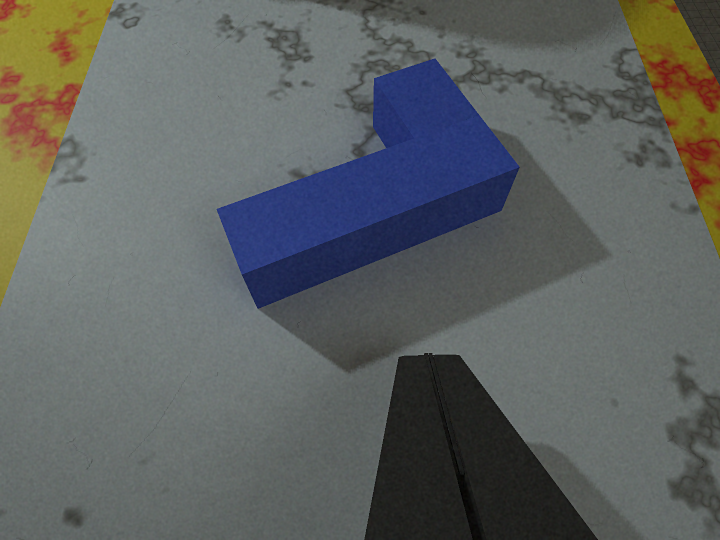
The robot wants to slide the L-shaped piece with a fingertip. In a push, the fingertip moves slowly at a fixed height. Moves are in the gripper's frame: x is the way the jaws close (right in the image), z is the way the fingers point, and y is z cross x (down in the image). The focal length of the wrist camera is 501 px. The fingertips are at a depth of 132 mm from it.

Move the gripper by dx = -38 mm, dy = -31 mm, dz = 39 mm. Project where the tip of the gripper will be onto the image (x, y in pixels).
[290, 212]

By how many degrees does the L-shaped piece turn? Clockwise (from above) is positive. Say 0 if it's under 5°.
21

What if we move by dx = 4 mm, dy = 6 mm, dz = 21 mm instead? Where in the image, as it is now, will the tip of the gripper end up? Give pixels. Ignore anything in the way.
[429, 340]

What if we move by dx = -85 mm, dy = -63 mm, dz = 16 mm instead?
[75, 119]

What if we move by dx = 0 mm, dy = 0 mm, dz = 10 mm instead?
[421, 342]

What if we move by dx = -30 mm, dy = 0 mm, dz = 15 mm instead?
[316, 338]

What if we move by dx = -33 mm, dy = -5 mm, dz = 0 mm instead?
[301, 353]
